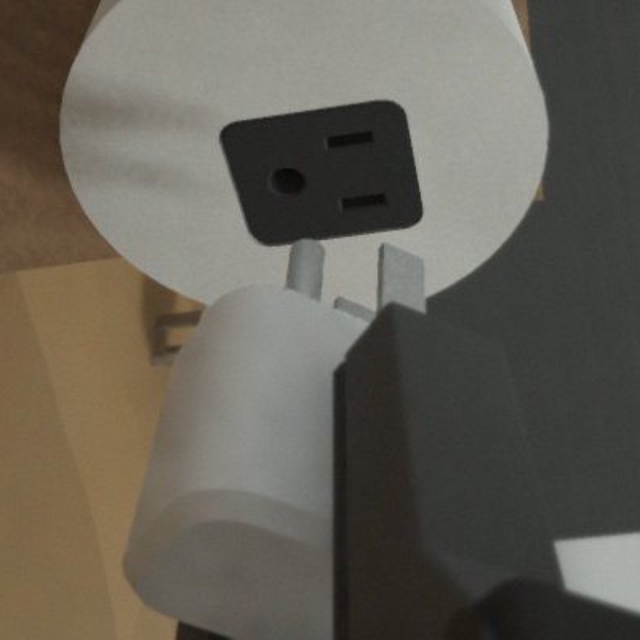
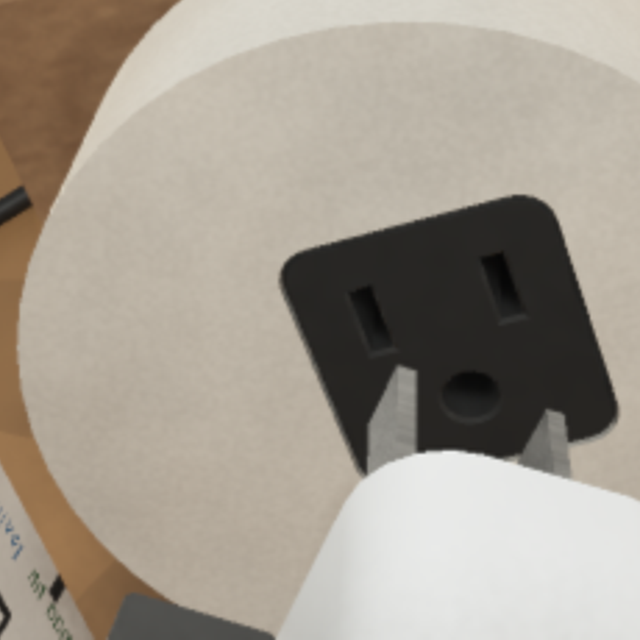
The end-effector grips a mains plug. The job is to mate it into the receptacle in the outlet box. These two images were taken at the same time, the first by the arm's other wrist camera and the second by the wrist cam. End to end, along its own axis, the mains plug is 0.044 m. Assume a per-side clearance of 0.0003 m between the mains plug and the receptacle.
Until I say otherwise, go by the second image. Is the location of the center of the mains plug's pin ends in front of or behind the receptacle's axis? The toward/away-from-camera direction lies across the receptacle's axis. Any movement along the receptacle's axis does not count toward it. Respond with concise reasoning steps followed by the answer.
The second image: tip at (442, 460), receptacle at (452, 349)
The first image: tip at (345, 265), receptacle at (323, 177)
Let g be the gap along the axis, d the offset away from the second image's camera, and s the offset to the right in the second image
s ≈ -0.8 mm
In the second image it looks 8.8 mm out along the axis: 0.6 g + 0.8 d = 8.8
In the first image it looks 3.1 mm across the axis (right is positive): -0.99 d - 0.11 s = 3.1
Solving: g = 18.7 mm, d = -3.0 mm
Answer: in front

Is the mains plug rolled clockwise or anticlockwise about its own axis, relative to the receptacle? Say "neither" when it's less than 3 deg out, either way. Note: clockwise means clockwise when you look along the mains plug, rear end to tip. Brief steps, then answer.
Across its tip, its midline runs from (360, 437) to (522, 483)
Matched to the receptacle, that would run from (359, 481) to (526, 439)
So it's rolled about 39° clockwise
Answer: clockwise

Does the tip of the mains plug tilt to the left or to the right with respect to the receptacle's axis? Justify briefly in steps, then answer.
Tip at (442, 460)
10 mm back along its center line: (445, 558)
If it were straight, that would be at (441, 552)
The difference has a component of 3.7 px to the right
At about 13.31 px/mm, that's 3.7 / 13.31 = 0.3 mm
Its rear end leans asin(0.3 / 10) = 2° that way, so its tip points to the left
Answer: left

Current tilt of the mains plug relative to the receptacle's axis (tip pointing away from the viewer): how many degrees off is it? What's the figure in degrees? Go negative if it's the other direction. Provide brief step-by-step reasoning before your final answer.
If it were straight, the mains plug would be seen about 41° from end-on
It's seen about 45° from end-on
Its rear end leans 45 - 41 = 4° away from the viewer, so its tip points toward the viewer
Answer: -4
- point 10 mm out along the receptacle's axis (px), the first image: (323, 222)
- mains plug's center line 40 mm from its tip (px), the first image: (323, 568)
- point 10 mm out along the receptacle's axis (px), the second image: (452, 419)
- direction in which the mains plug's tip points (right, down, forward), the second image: [-0.03, -0.45, 0.89]
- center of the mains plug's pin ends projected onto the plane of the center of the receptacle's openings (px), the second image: (444, 321)
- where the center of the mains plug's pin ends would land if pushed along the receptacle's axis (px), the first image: (344, 175)

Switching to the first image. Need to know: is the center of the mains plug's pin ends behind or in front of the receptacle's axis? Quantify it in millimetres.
in front, 0.4 mm
